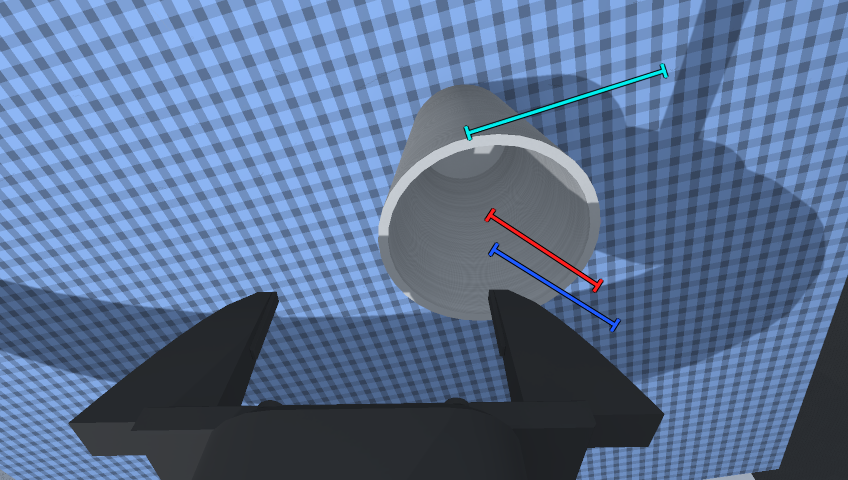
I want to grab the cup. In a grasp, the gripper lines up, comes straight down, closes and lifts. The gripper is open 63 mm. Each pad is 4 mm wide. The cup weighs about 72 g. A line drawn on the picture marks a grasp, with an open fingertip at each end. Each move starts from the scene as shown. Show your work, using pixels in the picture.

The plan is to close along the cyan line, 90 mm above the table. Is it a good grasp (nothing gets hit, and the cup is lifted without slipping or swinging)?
Open fingertips: [467, 133] and [664, 70]
Way in: a finger hits the cup at [469, 142].
Answer: No.

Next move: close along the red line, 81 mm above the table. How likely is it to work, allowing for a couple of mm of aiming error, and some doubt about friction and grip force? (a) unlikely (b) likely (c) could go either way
Open fingertips: [490, 215] and [597, 285]
Way in: clear.
The fingers overlap it by 21 mm from their tips.
Width at the pads: 5 mm
Once gripped, the pads press on it about 5° from head-on.
Weight: about 72 g
Center of mass: [471, 174], 36 mm horizontally from the middle of where it's gripped
The pads can hold that.
Answer: b
